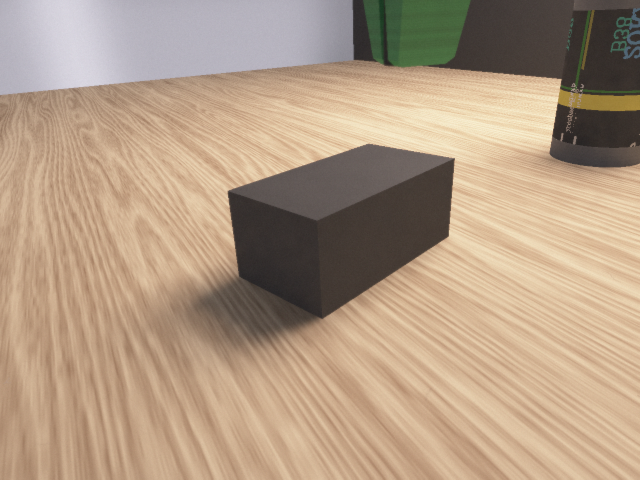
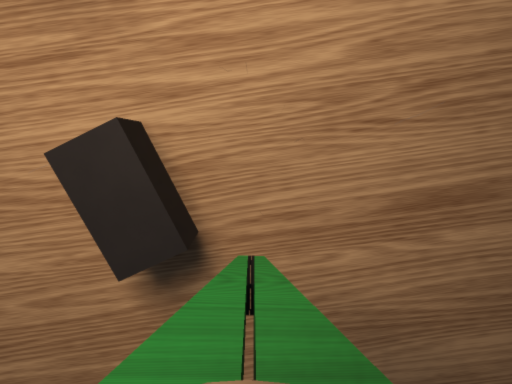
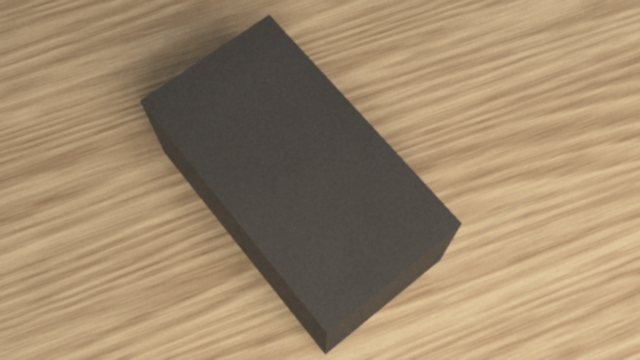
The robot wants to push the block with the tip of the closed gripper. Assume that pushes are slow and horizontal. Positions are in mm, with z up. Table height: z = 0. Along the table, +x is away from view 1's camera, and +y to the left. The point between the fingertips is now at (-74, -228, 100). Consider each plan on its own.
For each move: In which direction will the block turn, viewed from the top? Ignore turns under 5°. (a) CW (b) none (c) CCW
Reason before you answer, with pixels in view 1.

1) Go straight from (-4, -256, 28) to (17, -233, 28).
Center of mass: (349, 216)
Path: (441, 220) to (383, 204)
Looking along the push, its line passes 10 mm right of the center of mass.
Pushing on the right turns it counterclockwise.
Answer: c

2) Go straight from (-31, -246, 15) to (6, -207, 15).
Center of mass: (349, 216)
Path: (431, 276) to (332, 240)
Looking along the push, its line passes 16 mm left of the center of mass.
Pushing on the left turns it clockwise.
Answer: a

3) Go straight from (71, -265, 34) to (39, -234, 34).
Center of mass: (349, 216)
Path: (428, 158) to (381, 178)
The line of the push goes through the center of mass.
That leaves almost no lever to turn it.
Answer: b

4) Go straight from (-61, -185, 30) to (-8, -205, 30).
Center of mass: (349, 216)
Path: (270, 289) to (328, 224)
The line of the push goes through the center of mass.
That leaves almost no lever to turn it.
Answer: b
